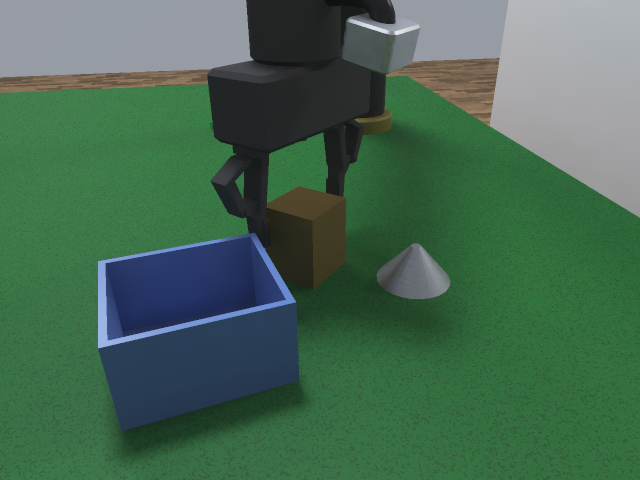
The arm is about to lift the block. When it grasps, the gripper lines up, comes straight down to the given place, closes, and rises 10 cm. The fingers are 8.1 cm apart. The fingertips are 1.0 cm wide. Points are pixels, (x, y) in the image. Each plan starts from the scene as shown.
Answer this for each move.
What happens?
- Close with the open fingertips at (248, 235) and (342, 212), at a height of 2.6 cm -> It slips out as the fingers close.
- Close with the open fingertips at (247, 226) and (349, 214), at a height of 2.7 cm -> It slips out as the fingers close.
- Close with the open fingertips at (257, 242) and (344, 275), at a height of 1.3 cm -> It's held firmly, and lifts cleanly.
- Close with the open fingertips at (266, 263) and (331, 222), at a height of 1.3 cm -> It's held firmly, and lifts cleanly.
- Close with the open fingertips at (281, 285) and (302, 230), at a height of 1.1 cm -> A finger hits the tray on the way in.
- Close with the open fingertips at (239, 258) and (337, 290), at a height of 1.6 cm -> The fingers miss it, and close on air.
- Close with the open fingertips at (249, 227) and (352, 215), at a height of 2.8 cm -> It slips out as the fingers close.
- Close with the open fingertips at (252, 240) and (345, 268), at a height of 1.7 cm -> It's held firmly, and lifts cleanly.
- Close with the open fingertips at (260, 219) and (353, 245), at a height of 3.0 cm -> It's held firmly, and lifts cleanly.
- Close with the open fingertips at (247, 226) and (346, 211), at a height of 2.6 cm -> It slips out as the fingers close.
